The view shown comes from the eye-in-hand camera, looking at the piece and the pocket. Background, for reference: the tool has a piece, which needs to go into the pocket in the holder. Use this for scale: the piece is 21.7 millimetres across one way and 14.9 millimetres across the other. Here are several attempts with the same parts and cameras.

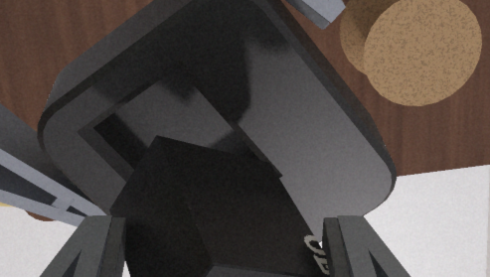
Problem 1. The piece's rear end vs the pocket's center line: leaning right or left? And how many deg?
Right, 18.7°

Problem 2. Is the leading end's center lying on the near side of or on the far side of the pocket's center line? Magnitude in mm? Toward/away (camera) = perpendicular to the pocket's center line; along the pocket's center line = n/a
Near side, 1.2 mm

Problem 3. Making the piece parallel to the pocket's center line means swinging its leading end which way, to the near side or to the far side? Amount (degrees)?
Far side, 10.2°

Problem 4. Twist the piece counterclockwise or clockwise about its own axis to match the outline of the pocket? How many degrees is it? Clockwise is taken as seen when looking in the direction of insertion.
Clockwise, 22.1°

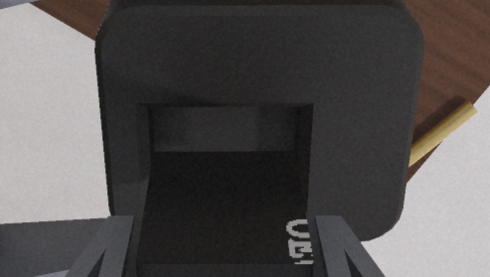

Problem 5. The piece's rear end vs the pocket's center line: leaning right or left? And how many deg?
0.0°

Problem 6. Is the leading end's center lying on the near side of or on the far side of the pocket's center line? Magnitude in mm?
0.0 mm

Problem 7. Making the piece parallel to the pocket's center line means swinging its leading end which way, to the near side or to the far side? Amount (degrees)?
0.0°

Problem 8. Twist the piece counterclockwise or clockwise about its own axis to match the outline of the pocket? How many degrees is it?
0.0°

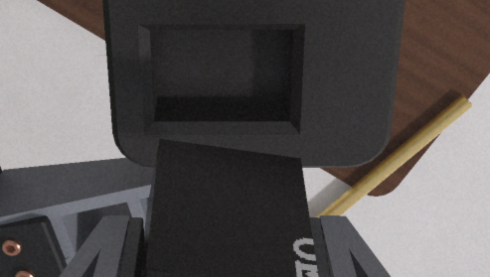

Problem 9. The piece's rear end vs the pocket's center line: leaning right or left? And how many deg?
Right, 0.4°

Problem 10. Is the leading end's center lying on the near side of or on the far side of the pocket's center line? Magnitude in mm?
Far side, 7.9 mm

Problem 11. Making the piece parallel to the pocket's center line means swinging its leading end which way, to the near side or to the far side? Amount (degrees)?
Far side, 9.7°

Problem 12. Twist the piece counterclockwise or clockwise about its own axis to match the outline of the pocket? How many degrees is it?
Counterclockwise, 10.8°

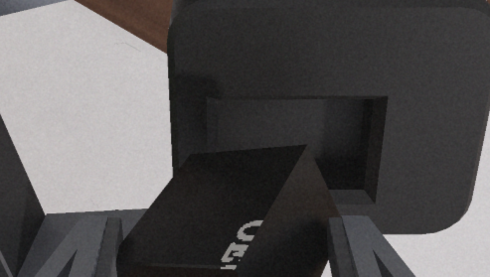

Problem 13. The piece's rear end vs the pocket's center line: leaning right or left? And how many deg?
Left, 27.1°

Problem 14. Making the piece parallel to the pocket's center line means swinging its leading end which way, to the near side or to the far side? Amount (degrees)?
Far side, 2.8°

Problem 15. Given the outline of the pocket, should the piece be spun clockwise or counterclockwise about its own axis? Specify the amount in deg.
Clockwise, 25.4°

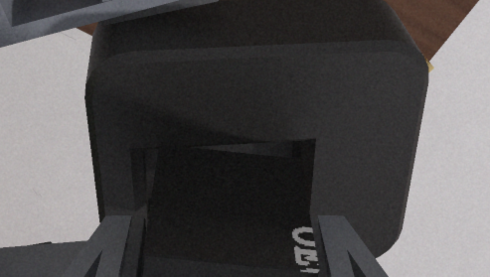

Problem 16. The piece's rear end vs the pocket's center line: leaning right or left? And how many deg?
Left, 4.6°

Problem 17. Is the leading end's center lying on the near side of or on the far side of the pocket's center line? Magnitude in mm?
Near side, 3.1 mm

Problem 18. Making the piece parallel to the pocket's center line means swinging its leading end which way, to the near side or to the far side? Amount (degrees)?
Near side, 5.7°

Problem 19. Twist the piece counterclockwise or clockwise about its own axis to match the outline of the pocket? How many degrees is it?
Counterclockwise, 7.4°

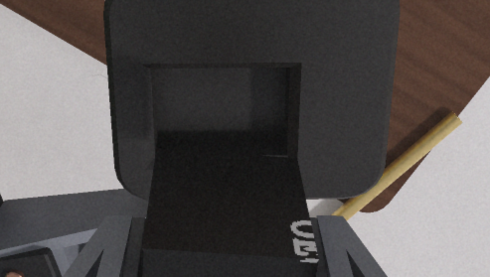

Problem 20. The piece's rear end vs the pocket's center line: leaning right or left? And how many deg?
Left, 0.1°

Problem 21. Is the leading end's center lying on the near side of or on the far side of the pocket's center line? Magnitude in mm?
Far side, 2.3 mm

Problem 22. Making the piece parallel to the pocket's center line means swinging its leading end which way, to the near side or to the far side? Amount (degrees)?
Near side, 0.2°

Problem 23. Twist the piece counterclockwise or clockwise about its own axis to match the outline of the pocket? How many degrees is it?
Counterclockwise, 5.2°

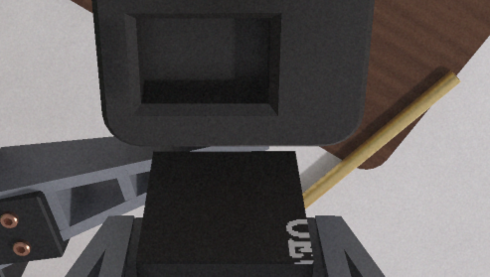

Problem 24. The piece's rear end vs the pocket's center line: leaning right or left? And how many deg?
0.0°

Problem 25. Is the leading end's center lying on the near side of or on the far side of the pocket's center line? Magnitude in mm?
Far side, 7.1 mm

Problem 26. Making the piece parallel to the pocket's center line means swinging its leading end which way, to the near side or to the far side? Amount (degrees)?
0.0°

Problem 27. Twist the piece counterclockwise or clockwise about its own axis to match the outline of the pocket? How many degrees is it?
0.0°

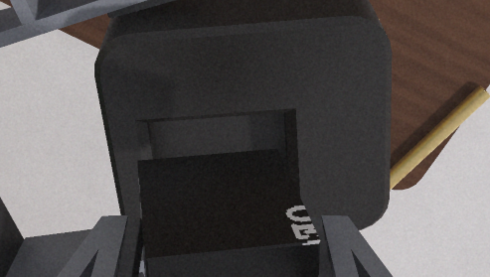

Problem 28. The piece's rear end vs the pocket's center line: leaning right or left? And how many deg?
Right, 8.8°

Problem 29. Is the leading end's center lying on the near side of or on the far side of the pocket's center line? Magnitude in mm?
Near side, 6.8 mm

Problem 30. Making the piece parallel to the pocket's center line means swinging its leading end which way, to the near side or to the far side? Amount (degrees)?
Near side, 5.2°

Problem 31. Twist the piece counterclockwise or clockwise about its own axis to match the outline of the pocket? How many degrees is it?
Counterclockwise, 4.9°
